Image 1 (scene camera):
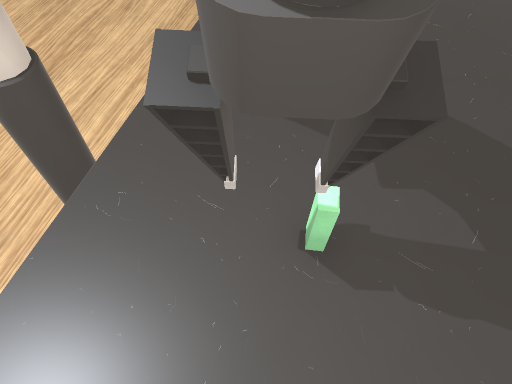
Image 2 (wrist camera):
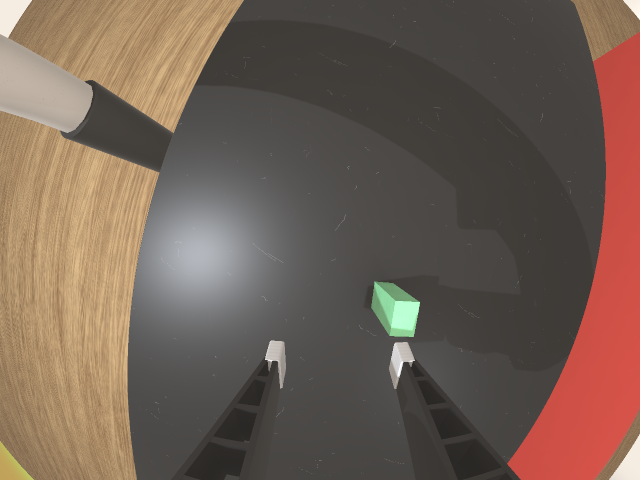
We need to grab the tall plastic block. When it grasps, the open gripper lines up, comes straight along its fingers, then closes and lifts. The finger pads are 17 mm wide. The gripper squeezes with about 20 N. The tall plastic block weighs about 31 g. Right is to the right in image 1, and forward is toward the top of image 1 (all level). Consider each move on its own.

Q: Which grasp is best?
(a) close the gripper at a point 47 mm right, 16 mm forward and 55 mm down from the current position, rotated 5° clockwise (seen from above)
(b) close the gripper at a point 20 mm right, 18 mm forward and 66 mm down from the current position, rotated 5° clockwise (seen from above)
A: (a)

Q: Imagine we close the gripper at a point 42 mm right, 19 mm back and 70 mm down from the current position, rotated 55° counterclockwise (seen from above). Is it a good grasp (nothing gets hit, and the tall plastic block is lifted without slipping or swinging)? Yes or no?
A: No

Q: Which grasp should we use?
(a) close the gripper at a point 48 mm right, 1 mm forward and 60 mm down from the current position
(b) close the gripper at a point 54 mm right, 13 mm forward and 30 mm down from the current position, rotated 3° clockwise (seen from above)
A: (a)

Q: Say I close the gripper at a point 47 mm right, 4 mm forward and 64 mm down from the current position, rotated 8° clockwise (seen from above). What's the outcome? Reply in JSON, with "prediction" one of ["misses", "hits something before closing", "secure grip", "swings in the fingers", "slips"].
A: {"prediction": "secure grip"}

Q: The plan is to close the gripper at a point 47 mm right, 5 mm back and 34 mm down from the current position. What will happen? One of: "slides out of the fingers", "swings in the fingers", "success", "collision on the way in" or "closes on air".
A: closes on air

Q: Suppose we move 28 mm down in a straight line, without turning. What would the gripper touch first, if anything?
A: Nothing
